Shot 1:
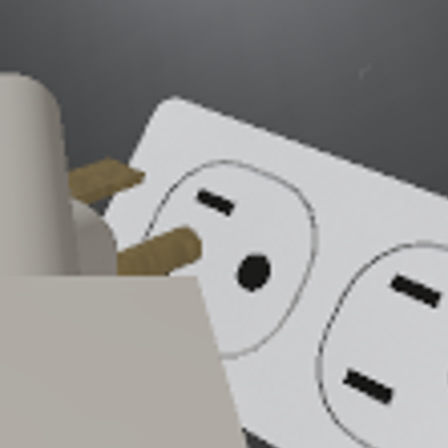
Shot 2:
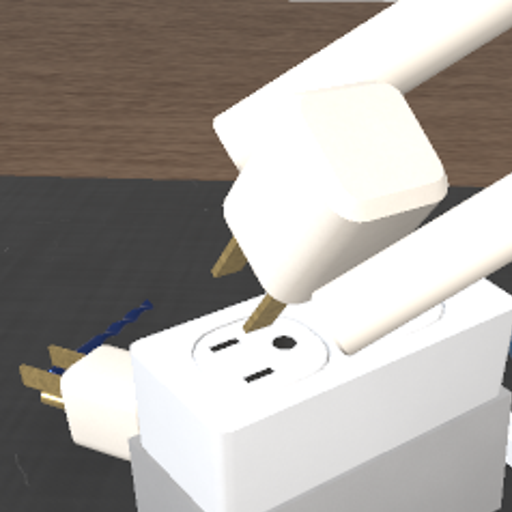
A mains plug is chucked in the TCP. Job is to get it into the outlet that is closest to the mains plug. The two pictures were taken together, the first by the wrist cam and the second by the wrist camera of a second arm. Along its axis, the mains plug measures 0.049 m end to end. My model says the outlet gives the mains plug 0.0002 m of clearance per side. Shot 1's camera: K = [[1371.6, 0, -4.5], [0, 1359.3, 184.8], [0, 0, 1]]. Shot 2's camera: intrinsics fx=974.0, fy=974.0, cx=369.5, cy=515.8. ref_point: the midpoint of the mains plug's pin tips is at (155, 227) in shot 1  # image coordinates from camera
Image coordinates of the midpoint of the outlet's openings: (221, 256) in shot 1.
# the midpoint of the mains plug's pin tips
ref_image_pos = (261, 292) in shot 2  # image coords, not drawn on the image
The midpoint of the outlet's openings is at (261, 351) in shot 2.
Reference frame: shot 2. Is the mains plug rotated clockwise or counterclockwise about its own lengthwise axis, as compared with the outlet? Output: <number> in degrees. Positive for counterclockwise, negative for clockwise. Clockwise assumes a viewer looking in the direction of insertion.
0
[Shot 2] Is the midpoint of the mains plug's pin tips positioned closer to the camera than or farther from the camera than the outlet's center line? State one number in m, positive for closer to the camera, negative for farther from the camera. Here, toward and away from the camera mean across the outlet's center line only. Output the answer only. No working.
0.000
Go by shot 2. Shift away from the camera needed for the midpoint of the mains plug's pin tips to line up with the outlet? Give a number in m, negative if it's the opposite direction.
0.000
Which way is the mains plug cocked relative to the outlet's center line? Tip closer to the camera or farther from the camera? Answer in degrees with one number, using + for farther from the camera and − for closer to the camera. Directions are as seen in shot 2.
26
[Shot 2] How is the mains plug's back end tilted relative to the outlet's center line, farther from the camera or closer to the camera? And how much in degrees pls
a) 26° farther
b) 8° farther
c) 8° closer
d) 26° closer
d
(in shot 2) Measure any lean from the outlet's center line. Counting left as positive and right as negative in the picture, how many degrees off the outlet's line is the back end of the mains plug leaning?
-22°
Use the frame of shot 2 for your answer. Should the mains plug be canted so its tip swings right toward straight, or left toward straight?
Right
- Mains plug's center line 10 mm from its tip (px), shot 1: (98, 250)
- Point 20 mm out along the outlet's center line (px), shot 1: (128, 213)
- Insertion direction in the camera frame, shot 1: [0.68, 0.30, 0.67]
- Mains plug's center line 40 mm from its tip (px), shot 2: (350, 172)
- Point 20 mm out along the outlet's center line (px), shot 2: (260, 267)
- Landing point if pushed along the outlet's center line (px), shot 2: (262, 352)
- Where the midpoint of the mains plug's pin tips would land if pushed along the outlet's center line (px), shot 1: (221, 257)
